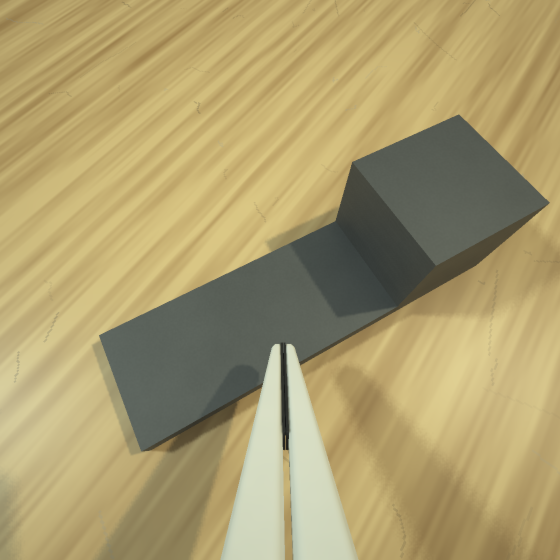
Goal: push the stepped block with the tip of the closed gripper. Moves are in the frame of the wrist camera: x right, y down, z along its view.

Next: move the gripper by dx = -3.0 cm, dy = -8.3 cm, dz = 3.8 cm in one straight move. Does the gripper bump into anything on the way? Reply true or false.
false
